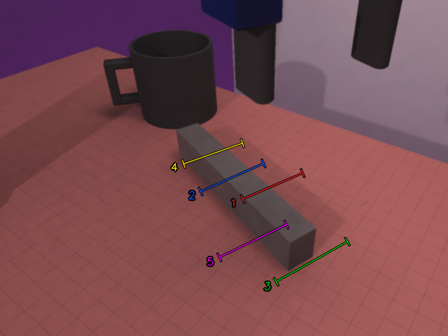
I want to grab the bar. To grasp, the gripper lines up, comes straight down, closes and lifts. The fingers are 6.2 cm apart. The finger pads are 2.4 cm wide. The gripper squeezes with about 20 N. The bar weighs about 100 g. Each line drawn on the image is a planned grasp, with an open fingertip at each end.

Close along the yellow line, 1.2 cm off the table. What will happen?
It's held firmly, and lifts cleanly.
